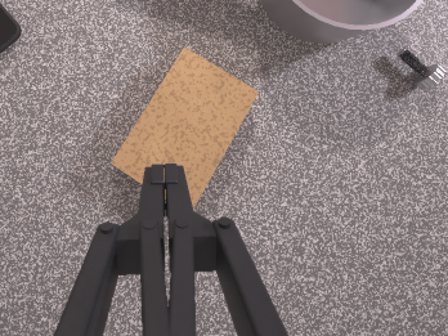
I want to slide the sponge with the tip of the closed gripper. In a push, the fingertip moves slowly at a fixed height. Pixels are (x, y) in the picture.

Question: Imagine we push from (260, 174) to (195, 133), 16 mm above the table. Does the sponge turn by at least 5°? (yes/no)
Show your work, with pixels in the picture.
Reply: In the picture, it goes mostly left.
The center of mass is at (185, 127).
The push's line passes through the center of mass.
Pushing left, through the center of mass, slides it with almost no turn.
Answer: no
